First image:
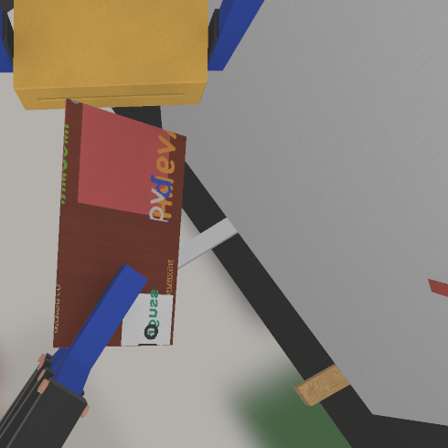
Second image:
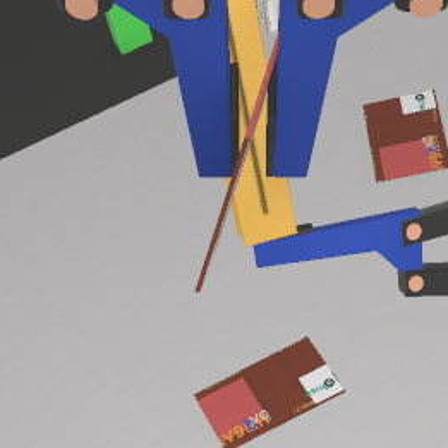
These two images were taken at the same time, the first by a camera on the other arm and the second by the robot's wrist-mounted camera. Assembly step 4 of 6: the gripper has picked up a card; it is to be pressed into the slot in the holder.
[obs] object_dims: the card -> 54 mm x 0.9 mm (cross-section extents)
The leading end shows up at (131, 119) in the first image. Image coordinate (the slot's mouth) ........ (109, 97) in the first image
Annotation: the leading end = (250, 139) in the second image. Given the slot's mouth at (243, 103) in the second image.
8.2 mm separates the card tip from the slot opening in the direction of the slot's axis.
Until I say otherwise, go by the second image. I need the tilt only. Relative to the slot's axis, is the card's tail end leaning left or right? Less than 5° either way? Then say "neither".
neither

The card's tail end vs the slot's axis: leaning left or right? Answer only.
Left

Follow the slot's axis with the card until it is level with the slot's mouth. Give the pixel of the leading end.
(248, 138)

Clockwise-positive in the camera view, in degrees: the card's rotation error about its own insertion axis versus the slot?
35°

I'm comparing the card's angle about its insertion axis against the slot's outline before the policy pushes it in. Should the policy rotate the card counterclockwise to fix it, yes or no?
Yes.

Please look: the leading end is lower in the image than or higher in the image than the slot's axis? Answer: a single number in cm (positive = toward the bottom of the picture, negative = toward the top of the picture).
0.81

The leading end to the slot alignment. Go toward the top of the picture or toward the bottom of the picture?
Up

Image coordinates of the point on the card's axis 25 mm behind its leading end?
(249, 138)

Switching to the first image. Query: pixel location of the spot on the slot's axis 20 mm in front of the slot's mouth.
(109, 150)

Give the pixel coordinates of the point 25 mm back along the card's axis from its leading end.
(127, 186)

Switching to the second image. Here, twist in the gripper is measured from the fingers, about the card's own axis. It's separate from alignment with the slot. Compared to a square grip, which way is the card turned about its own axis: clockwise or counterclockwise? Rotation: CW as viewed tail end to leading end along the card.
Clockwise

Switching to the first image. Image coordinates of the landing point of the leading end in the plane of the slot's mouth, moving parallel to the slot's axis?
(131, 97)

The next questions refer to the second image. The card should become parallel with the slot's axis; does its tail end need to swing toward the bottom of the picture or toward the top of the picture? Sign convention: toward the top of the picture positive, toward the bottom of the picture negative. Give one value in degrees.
-3

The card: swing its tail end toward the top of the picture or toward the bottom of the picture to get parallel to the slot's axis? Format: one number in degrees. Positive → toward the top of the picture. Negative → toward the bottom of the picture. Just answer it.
-3
